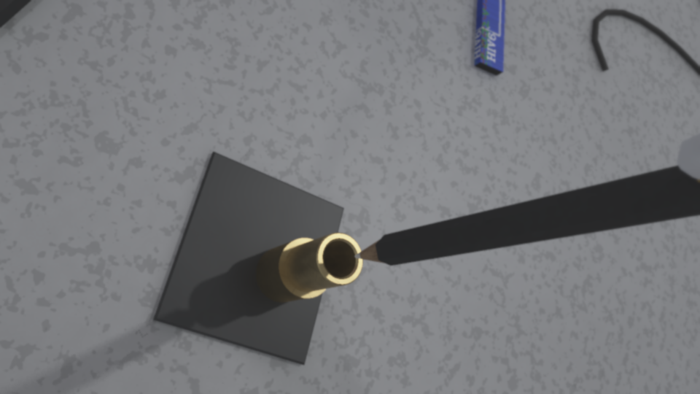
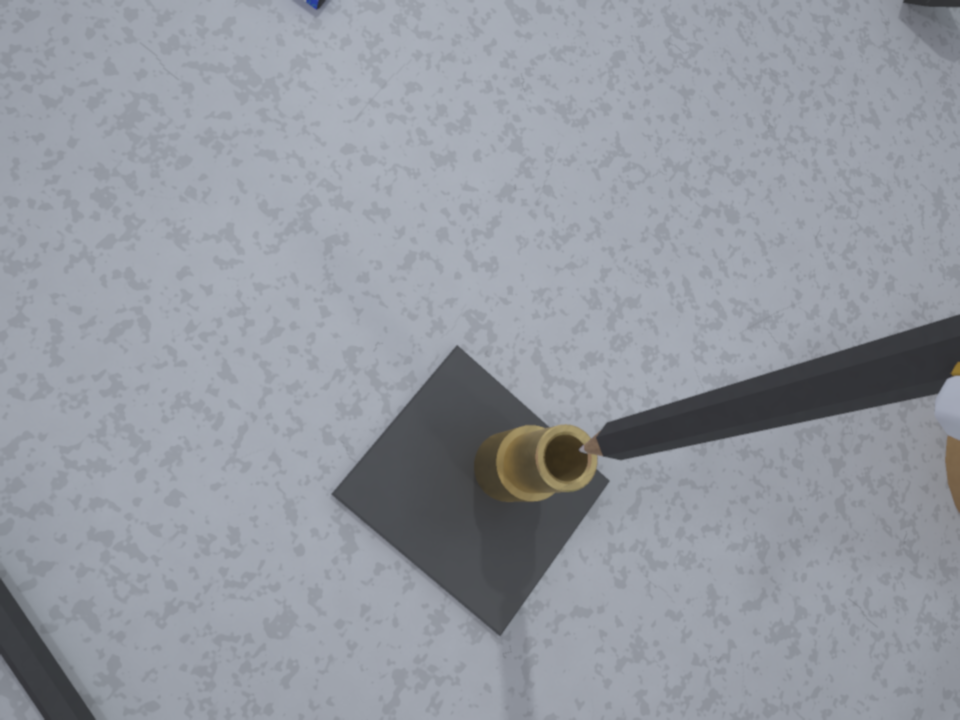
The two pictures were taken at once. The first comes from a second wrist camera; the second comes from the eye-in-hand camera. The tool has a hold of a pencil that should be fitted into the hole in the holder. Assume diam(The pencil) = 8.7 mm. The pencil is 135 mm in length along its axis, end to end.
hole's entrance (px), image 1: (340, 258)
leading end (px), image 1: (356, 256)
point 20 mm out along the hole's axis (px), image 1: (376, 249)
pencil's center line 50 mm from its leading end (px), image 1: (477, 232)
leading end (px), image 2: (581, 449)
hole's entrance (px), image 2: (567, 457)
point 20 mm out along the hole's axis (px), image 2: (604, 452)
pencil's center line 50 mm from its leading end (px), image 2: (708, 417)
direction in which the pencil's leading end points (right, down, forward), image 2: [-0.33, 0.21, 0.92]
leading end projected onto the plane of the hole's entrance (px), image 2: (570, 451)
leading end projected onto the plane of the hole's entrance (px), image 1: (345, 259)
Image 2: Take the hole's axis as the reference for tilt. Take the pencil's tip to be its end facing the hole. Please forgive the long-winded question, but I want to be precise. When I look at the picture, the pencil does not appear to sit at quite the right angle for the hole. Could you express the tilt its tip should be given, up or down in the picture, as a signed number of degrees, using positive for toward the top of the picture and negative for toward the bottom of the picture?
+2.3°
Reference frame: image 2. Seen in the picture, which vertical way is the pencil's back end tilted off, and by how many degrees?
Up, 2.3°
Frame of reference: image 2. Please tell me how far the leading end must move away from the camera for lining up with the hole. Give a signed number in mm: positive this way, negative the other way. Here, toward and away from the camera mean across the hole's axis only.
-1.0
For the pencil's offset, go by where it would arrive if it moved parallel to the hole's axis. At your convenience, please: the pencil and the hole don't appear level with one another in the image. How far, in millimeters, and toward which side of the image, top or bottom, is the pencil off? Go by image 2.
Toward the top, 1.3 mm
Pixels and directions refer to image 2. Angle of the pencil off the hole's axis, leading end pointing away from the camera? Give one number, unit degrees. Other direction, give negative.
-2.7
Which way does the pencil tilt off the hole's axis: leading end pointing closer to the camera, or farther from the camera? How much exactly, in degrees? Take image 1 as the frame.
closer, 3.0°
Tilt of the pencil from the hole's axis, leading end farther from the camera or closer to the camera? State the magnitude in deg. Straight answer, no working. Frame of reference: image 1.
closer, 3.0°
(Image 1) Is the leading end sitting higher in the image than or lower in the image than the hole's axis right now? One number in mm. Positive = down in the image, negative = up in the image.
0.6
